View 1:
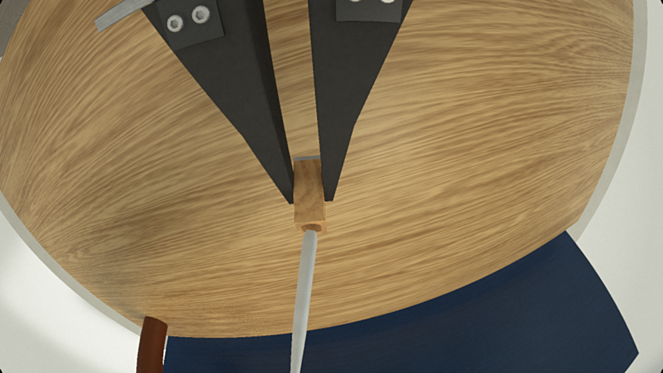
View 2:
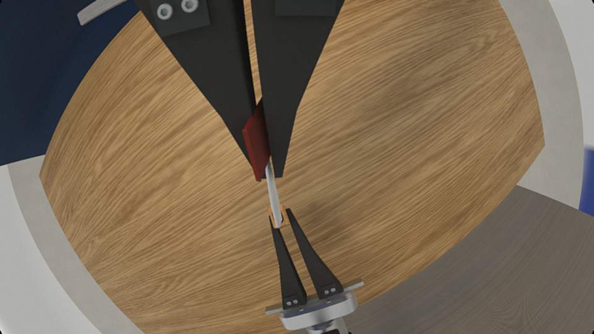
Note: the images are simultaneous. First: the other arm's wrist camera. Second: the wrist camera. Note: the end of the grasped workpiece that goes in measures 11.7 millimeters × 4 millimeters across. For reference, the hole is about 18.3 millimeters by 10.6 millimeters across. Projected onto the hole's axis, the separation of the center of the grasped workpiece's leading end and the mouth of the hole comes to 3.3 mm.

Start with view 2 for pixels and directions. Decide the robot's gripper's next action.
Tilt the grasped workpiece's back end 6° left and 19° toward the bottom of the picture, pivoting on its leading end. Twist it 32° counterclockwise, as seen from its back end. Move the grasped workpiece 2.8 mm left and 8.7 mm toward the top of the picture. Then push it straight in.
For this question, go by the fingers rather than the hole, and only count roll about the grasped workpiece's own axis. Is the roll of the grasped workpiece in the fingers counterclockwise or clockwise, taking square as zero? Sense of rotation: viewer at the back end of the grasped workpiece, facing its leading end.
clockwise
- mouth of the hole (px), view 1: (311, 228)
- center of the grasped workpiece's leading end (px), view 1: (311, 230)
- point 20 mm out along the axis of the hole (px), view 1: (314, 265)
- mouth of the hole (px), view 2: (277, 215)
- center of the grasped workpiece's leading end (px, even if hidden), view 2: (279, 223)
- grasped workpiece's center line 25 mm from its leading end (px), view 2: (277, 215)
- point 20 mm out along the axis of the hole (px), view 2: (273, 214)
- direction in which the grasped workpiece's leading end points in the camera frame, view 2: [0.00, 0.57, 0.82]
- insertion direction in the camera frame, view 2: [0.10, 0.27, 0.96]
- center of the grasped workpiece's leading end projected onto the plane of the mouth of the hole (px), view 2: (279, 223)
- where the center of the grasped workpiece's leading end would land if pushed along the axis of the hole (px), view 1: (310, 223)
